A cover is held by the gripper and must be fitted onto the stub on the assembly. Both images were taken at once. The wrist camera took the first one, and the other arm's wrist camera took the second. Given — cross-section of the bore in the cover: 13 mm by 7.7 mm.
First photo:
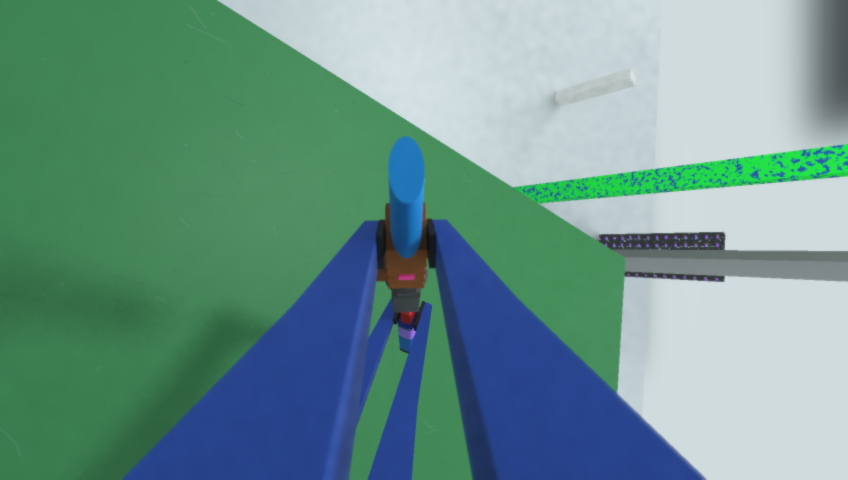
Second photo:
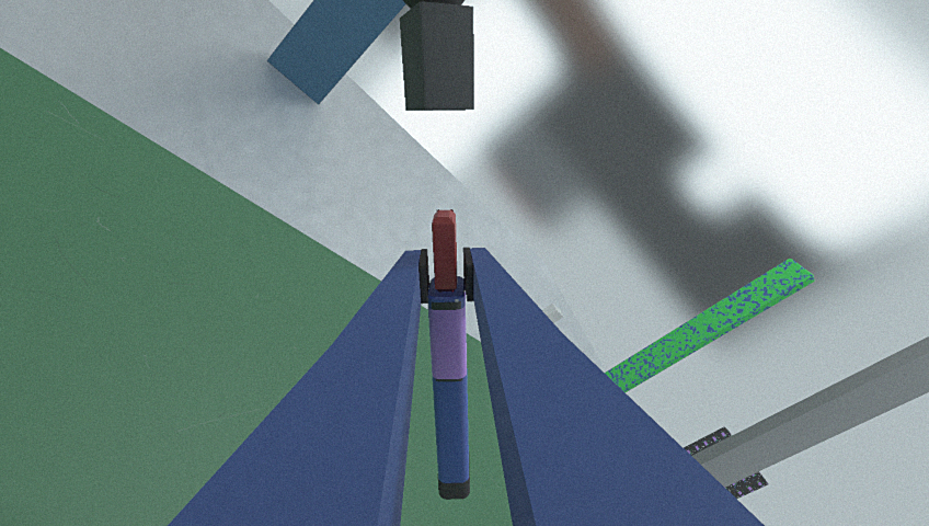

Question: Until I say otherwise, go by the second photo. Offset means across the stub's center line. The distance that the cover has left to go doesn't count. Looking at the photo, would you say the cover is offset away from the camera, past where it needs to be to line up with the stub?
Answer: No
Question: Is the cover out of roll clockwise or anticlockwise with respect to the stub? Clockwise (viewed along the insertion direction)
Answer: Anticlockwise
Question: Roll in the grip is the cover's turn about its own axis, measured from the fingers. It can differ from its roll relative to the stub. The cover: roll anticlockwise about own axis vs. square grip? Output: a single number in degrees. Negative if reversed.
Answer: 0
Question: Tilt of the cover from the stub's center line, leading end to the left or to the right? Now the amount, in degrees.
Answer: 0°
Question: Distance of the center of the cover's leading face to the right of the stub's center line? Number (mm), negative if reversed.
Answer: -0.4
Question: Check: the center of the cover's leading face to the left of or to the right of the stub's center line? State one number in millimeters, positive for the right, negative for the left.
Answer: -0.4
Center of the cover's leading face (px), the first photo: x=405, y=295
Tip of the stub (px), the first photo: x=409, y=304
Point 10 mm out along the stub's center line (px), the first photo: x=409, y=298
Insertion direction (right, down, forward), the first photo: [-0.04, 0.46, 0.88]
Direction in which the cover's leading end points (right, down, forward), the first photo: [-0.05, 0.47, 0.88]
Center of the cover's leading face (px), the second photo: x=438, y=110
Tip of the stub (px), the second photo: x=443, y=213
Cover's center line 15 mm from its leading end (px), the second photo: x=435, y=46
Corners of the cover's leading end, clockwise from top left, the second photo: x=404, y=111, x=449, y=110, x=475, y=110, x=424, y=111
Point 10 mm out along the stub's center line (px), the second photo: x=442, y=179
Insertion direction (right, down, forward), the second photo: [0.02, 0.93, 0.37]
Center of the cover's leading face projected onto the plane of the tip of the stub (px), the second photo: x=442, y=217
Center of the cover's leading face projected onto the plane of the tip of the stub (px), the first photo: x=405, y=311
